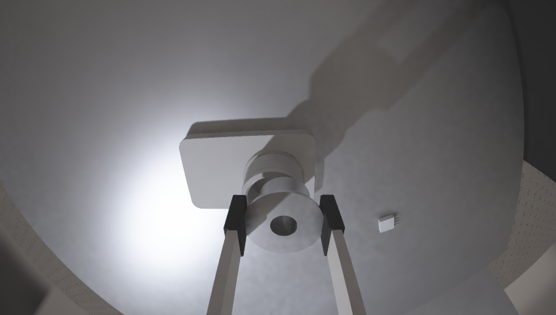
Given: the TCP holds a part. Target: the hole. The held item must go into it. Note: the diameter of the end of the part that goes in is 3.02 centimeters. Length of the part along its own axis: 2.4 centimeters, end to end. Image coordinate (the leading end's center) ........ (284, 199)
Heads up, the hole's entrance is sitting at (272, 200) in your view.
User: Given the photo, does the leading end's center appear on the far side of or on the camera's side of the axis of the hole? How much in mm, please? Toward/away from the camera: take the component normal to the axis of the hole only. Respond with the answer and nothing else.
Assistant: camera's side, 5.7 mm

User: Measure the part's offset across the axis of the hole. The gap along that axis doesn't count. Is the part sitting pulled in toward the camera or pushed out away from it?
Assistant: Pulled in toward the camera, 5.7 mm.

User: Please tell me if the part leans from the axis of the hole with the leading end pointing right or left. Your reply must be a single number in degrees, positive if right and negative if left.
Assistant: +2

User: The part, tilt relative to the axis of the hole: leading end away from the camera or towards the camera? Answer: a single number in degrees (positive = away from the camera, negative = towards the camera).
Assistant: +1
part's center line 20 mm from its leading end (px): (283, 221)
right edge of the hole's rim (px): (298, 200)
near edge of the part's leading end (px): (284, 176)
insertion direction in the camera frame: [0.00, -0.44, 0.90]
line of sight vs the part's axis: 34 degrees
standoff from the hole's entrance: 7.1 mm
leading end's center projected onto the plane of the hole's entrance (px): (284, 192)
